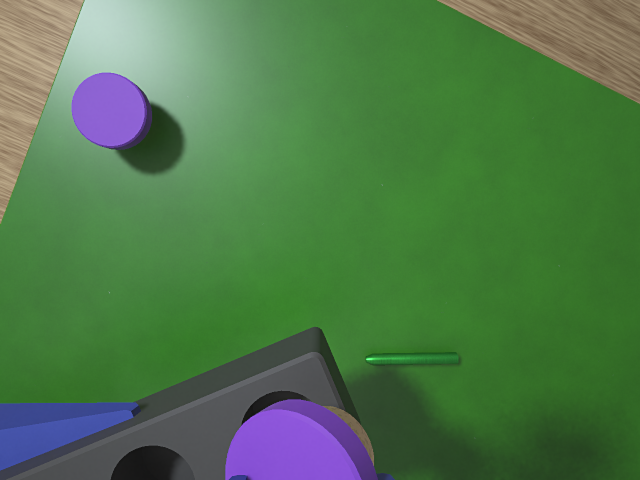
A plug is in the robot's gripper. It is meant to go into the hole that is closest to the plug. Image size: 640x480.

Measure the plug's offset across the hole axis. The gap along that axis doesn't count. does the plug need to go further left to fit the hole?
yes
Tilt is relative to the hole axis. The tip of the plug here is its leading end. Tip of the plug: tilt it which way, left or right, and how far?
27° to the left
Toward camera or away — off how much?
6.5 mm toward the camera.
